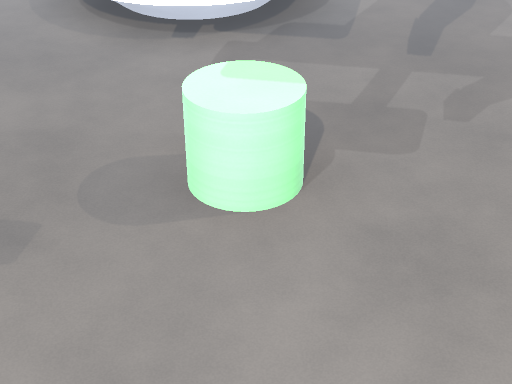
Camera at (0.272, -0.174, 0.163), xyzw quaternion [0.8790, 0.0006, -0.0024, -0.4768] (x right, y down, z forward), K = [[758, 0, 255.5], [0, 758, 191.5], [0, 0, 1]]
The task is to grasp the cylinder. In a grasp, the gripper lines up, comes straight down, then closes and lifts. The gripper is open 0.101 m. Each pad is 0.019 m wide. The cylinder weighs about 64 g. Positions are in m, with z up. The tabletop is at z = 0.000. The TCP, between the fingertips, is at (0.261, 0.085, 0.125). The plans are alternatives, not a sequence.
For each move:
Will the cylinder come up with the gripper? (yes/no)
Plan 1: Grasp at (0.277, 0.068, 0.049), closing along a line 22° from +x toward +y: no
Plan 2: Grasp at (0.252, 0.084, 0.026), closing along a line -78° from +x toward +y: yes
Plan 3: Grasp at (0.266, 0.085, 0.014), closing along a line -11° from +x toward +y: yes
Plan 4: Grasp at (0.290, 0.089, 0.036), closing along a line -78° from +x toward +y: no
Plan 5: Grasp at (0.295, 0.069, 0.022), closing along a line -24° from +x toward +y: no
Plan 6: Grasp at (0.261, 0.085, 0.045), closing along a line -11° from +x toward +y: no
